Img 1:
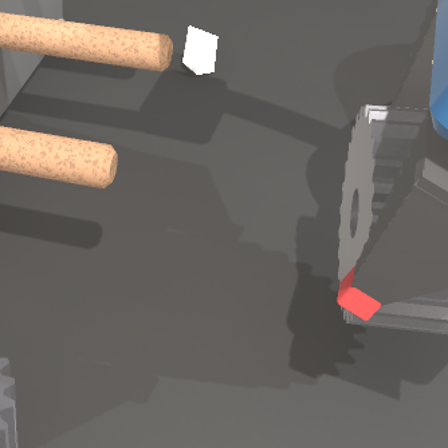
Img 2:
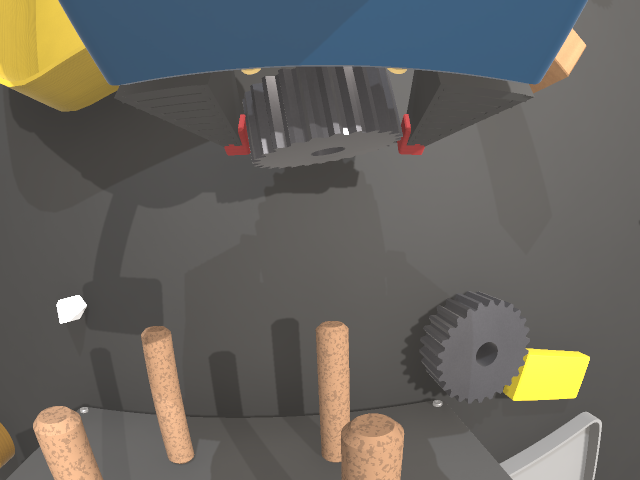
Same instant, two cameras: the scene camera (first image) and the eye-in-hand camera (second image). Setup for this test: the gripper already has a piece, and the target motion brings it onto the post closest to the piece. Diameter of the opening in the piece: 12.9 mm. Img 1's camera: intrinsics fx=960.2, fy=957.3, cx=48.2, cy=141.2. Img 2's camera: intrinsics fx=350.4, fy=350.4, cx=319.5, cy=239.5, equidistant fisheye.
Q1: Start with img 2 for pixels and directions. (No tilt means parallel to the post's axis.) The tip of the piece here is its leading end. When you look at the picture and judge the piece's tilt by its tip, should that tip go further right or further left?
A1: The tip should go further left.
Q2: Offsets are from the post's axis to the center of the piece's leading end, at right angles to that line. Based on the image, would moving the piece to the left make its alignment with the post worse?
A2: No
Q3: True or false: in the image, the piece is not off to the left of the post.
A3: True
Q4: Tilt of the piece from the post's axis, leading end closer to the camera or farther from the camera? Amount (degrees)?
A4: 1.2° farther
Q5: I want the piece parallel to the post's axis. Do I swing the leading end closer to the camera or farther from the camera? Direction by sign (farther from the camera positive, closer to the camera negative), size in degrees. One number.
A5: -1.2
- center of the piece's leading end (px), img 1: (354, 213)
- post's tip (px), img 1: (113, 167)
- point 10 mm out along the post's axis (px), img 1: (149, 174)
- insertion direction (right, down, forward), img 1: [-0.95, -0.16, 0.28]
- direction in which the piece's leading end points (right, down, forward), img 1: [-0.98, -0.08, 0.17]
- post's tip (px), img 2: (331, 324)
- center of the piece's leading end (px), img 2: (328, 151)
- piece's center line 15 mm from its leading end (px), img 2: (320, 112)
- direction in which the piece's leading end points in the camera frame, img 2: [0.18, 0.98, 0.08]
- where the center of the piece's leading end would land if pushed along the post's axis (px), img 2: (334, 323)
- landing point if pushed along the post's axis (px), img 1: (112, 170)
